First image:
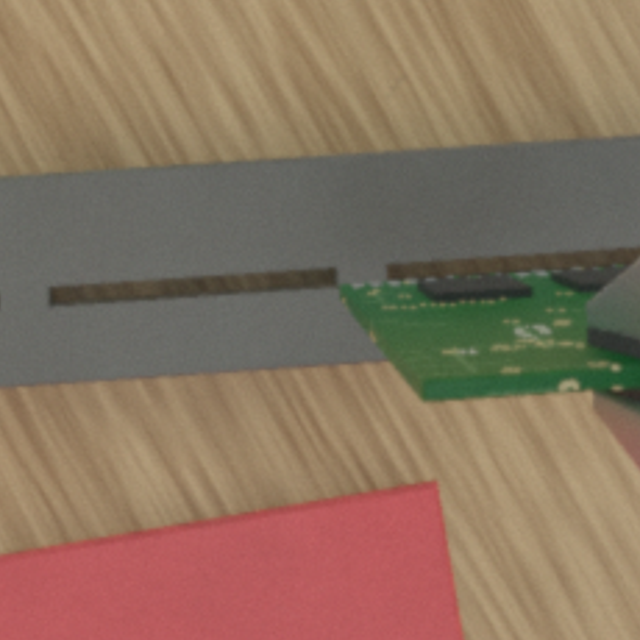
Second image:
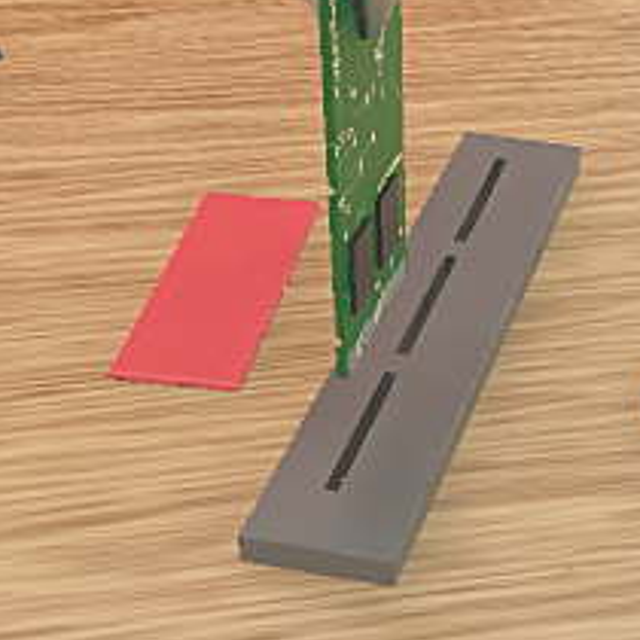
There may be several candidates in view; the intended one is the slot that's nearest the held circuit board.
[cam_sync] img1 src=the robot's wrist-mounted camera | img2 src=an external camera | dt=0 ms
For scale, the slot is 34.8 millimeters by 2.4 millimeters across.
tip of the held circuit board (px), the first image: [492, 281]
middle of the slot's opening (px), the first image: [529, 264]
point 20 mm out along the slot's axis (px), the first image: [570, 281]
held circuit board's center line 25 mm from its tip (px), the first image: [543, 309]
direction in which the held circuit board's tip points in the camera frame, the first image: [-0.02, 0.03, 1.00]
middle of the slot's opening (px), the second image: [362, 429]
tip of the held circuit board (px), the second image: [373, 323]
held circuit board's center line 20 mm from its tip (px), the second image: [369, 213]
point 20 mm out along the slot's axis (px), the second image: [358, 326]
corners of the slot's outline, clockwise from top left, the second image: [385, 371], [398, 373], [338, 491], [323, 489]
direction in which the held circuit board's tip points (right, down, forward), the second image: [-0.04, 0.74, 0.67]
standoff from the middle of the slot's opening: 16 mm
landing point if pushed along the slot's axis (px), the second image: [376, 403]
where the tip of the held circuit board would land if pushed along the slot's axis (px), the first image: [466, 267]
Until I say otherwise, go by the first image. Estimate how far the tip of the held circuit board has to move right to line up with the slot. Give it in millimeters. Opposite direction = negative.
8
